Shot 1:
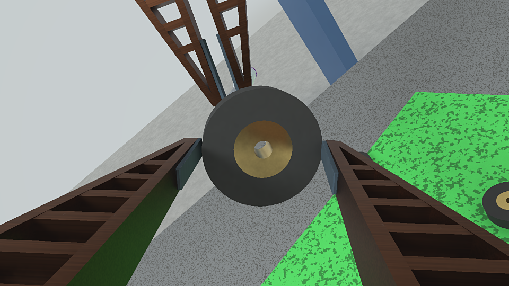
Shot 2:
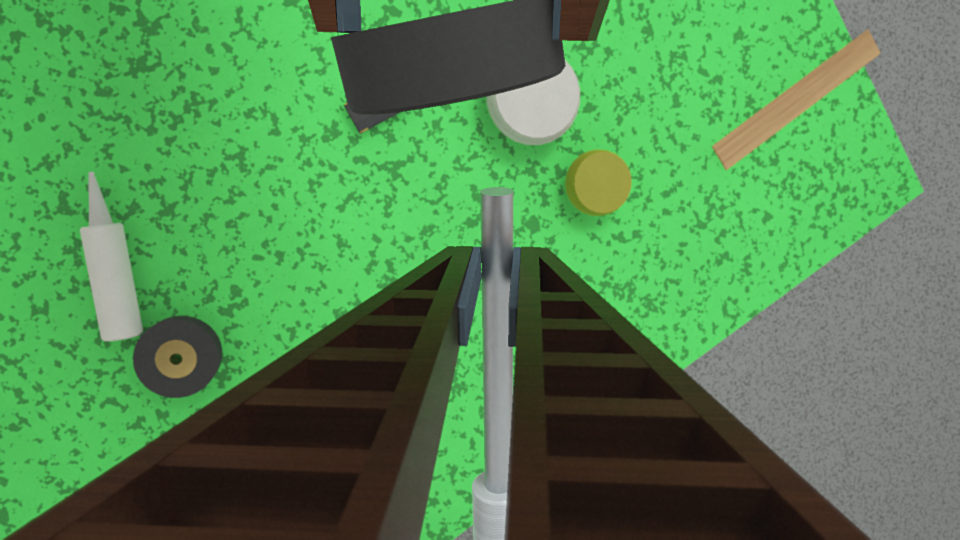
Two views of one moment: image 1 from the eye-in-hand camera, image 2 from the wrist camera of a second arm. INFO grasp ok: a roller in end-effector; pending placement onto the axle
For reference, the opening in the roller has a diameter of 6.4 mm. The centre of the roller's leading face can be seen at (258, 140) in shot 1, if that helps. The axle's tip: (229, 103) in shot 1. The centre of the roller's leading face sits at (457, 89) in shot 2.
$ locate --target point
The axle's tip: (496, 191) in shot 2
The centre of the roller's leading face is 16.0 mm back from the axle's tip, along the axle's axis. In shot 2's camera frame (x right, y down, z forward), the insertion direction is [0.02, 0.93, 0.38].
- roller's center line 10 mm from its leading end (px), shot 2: (446, 36)
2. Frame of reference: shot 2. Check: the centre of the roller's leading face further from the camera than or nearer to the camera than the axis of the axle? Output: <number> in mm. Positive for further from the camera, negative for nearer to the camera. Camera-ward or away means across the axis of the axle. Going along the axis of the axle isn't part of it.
15.5
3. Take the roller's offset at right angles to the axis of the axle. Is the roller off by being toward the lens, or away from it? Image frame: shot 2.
Away from the lens, 15.5 mm.
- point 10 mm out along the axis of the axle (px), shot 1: (226, 108)
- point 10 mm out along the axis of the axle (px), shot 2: (496, 135)
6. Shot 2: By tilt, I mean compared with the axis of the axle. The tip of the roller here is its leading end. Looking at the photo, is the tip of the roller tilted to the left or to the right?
To the right.
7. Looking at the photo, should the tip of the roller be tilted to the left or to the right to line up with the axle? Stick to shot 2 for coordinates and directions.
To the left.
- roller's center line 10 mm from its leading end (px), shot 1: (261, 147)
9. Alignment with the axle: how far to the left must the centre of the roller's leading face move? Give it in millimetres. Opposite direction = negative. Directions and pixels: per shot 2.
-7.1
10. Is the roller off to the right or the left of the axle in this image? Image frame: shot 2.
The left
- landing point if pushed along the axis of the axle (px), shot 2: (459, 171)
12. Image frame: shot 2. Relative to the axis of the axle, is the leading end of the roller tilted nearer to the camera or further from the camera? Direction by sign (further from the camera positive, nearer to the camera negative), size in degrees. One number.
-1
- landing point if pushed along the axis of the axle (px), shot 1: (259, 130)
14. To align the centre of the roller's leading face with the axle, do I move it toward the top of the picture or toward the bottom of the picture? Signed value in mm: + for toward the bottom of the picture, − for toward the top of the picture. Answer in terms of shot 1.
-11.4
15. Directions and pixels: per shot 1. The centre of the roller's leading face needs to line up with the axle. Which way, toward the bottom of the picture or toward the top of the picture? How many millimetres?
11.4 mm up
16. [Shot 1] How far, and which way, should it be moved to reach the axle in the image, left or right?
12.7 mm left
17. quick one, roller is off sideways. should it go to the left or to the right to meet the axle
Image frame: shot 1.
to the left
